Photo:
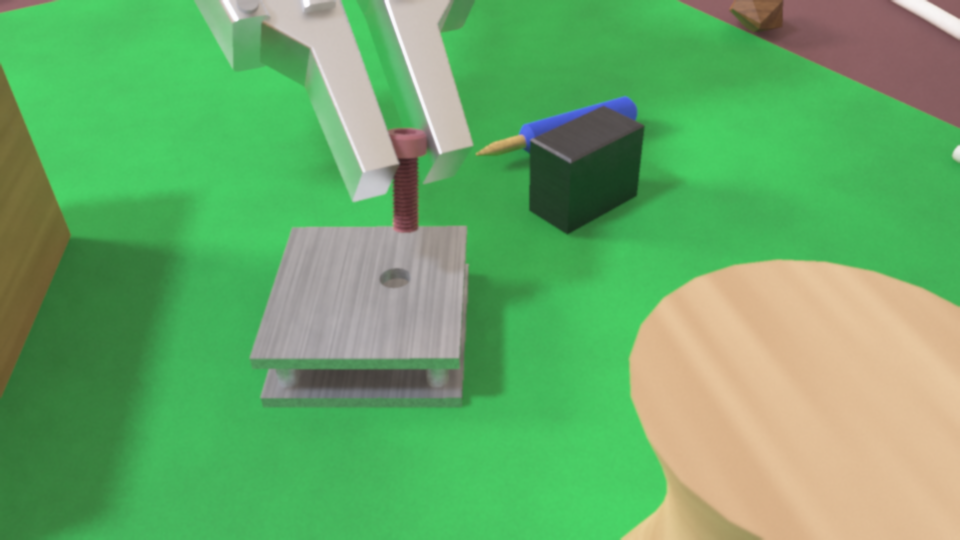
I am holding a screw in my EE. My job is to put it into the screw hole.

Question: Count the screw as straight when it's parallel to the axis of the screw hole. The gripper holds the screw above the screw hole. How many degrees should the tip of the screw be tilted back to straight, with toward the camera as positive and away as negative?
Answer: -17°
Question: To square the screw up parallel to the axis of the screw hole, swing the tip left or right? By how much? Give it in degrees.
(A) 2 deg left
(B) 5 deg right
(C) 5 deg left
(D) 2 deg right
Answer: B
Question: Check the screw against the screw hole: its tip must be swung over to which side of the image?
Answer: Right
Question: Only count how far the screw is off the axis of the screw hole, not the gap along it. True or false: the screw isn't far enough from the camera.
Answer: True
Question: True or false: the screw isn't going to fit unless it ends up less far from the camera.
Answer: False
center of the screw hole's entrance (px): (395, 278)
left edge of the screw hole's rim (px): (379, 279)
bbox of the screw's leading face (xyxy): [392, 224, 418, 233]
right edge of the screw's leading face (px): (418, 228)
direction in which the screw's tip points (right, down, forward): [-0.03, 0.93, 0.38]
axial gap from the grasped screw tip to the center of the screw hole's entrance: 15 mm
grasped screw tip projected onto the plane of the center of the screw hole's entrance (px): (410, 279)
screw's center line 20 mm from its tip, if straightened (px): (398, 152)
